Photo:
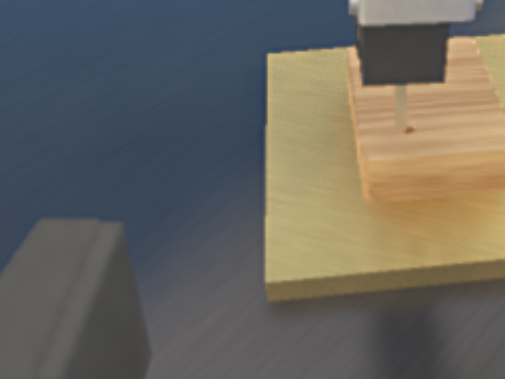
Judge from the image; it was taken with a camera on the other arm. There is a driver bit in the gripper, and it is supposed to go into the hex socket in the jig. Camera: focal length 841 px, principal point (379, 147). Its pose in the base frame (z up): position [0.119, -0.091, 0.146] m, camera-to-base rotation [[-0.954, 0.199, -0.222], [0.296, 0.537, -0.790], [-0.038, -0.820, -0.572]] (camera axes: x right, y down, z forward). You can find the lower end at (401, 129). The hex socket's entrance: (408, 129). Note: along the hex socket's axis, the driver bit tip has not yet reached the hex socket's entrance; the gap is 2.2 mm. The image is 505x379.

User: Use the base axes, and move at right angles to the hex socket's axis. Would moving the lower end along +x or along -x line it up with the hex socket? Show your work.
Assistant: Move right ≈ 1.8 mm, along [-0.95, 0.31, 0.00]
Move to the far side ≈ 3.0 mm, along [-0.31, -0.95, 0.00]
x: 1.8 × -0.95 + 3.0 × -0.31 = -2.6 mm
Final answer: -x
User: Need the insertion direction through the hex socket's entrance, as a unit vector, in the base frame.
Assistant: [0.00, 0.00, -1.00]
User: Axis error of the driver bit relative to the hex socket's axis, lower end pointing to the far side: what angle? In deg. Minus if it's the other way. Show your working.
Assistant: If it were straight, the driver bit would be seen about 56° from end-on
It's seen about 51° from end-on
Its rear end leans 56 - 51 = 5° to the near side, so its lower end points to the far side
Final answer: 5
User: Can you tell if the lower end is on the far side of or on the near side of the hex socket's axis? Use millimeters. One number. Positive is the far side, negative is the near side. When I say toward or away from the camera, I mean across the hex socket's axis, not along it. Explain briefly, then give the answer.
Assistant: Lower end at (401, 129), hex socket at (408, 129)
Gap along the axis ≈ 2.2 mm
Pushed straight in, it lands at (401, 135)
Its miss has a component of 6.3 px to the near side
Scale that way ≈ 2.09 px/mm
Offset = 6.3 / 2.09 = 3.0 mm
Final answer: -3.0
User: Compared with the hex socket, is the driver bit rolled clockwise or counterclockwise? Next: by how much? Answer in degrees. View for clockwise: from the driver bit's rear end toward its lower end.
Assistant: Unclear from this view: probably between 23 degrees clockwise and 48 degrees counterclockwise. A closer look or another angle would help.
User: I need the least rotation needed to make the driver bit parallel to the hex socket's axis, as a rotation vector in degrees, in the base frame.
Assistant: [5, -2, 0]
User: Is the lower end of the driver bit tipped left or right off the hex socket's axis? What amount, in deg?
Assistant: right, 1 degree
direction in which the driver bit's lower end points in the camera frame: [0.05, 0.77, 0.64]
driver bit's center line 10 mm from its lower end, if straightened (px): (400, 96)
